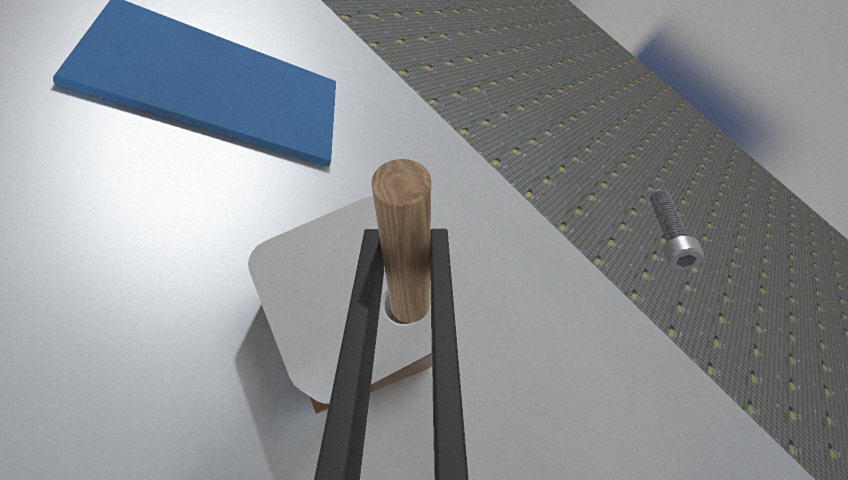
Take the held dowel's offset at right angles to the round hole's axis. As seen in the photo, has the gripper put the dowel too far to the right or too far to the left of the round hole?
It has put it too far to the right.

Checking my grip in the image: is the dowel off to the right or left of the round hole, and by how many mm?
Right, 2 mm

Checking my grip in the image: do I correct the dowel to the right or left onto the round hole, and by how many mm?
Left, 2 mm

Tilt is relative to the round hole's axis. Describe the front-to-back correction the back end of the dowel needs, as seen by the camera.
Leaning toward the camera

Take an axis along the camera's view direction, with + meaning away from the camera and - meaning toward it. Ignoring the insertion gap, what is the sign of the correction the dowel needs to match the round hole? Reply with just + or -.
+

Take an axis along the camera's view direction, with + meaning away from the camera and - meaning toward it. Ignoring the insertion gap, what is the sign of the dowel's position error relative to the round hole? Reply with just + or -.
-

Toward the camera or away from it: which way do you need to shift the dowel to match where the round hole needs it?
Away
